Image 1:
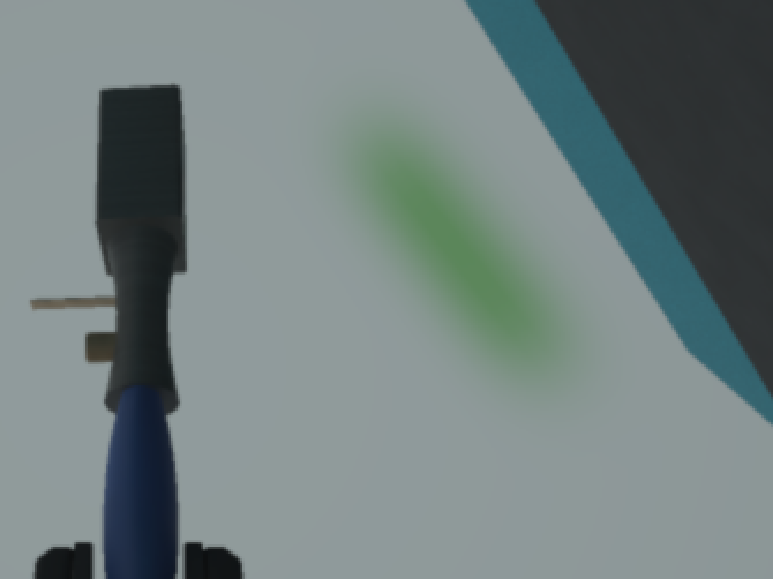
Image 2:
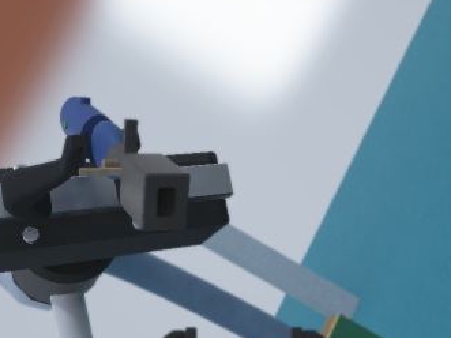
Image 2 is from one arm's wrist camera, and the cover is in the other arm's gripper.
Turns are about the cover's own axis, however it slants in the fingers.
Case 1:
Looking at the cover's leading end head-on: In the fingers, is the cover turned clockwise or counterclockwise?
clockwise
